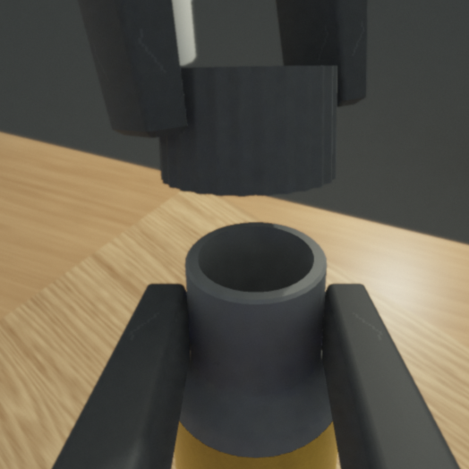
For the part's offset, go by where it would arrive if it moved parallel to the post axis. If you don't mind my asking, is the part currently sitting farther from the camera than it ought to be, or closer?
farther
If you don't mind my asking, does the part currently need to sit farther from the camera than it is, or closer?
closer
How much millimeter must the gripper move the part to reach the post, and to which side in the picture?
1.2 mm to the right
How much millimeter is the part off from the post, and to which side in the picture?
1.2 mm to the left
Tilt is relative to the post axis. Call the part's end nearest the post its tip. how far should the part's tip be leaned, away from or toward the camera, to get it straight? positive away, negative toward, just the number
+12°
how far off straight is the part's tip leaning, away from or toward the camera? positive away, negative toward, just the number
-12°
